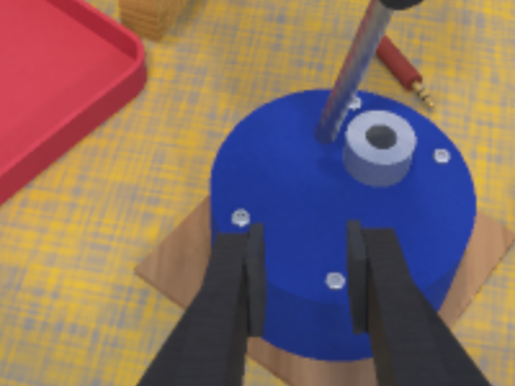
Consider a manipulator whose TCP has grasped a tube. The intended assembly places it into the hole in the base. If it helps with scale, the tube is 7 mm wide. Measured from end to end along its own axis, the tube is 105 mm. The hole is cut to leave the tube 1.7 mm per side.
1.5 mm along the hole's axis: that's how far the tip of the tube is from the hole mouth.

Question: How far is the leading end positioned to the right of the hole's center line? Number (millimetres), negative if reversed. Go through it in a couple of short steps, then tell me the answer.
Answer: Leading end at [324, 135], hole at [381, 136]
Gap along the axis ≈ 1.5 mm
Pushed straight in, it lands at [323, 138]
Its miss has a component of 56.4 px left
Scale that way ≈ 3.13 px/mm
Offset = 56.4 / 3.13 = 18.0 mm
=> -18.0
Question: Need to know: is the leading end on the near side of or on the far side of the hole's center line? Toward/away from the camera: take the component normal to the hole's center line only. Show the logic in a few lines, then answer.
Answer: Leading end at [324, 135], hole at [381, 136]
Gap along the axis ≈ 1.5 mm
Pushed straight in, it lands at [323, 138]
Its miss has a component of 11.9 px to the near side
Scale that way ≈ 2.39 px/mm
Offset = 11.9 / 2.39 = 5.0 mm
=> near side
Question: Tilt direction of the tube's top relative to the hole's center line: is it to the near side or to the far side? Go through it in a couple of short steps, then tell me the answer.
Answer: If it were straight, the tube would be seen about 40° from end-on
It's seen about 36° from end-on
Its top leans 40 - 36 = 4° to the near side, so its leading end points to the far side
=> near side
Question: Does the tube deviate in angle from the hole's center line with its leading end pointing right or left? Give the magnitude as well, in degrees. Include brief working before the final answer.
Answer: Leading end at [324, 135]
50 mm back along its center line: [368, 37]
If it were straight, that would be at [340, 20]
The difference has a component of 30.6 px right
At about 3.64 px/mm, that's 30.6 / 3.64 = 8.4 mm
Its top leans asin(8.4 / 50) = 10° that way, so its leading end points left
=> 10° left
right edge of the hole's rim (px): [397, 139]
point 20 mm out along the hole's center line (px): [390, 95]
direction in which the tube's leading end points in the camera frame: [-0.19, 0.47, 0.86]
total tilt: 11°
